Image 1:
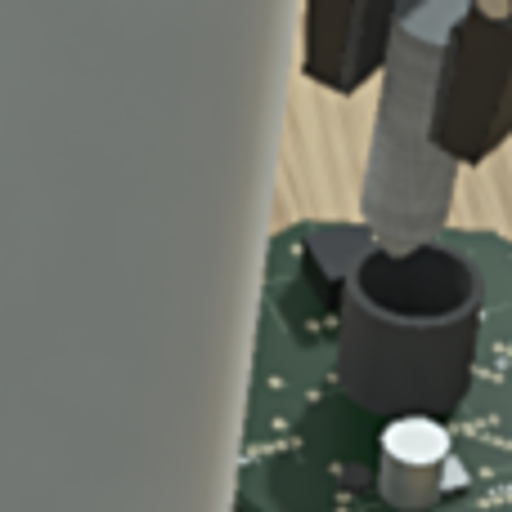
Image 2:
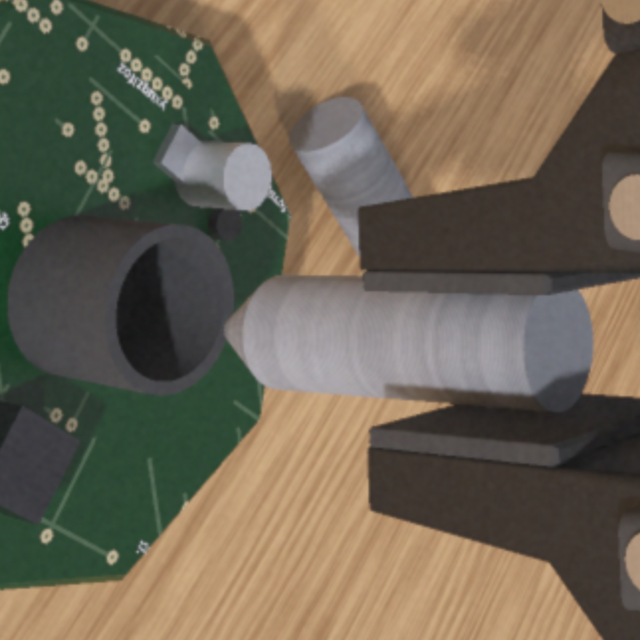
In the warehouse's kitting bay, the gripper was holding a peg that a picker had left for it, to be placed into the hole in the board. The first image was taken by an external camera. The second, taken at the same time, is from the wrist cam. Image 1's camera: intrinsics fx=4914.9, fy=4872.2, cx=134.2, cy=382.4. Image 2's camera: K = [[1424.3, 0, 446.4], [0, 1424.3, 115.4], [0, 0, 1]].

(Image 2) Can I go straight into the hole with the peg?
Not yet. Tilt the peg's back end 4 deg toward the bottom of the picture, pivoting on its tip. Move the peg 3.0 mm to the near side. Then guide it straight in.
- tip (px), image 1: [396, 249]
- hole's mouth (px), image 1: [415, 280]
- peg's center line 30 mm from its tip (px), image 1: [431, 68]
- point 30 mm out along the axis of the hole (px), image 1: [437, 93]
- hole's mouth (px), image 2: [172, 309]
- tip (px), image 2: [233, 329]
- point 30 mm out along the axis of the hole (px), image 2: [400, 343]
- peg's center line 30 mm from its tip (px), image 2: [476, 341]
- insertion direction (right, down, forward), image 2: [-0.80, -0.02, 0.60]
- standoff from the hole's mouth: 6.1 mm
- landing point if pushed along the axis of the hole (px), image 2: [192, 322]
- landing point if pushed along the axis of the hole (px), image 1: [392, 286]
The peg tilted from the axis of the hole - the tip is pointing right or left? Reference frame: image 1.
left
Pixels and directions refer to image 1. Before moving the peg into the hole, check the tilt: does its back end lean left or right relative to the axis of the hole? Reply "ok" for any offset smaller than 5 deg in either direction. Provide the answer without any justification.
ok
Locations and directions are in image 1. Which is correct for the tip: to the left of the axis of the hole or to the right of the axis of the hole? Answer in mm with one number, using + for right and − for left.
-2.8
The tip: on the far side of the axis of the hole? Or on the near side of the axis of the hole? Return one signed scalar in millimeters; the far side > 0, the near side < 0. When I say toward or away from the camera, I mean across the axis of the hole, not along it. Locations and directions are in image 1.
-1.6
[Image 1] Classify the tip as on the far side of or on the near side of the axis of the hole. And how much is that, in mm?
near side, 1.6 mm
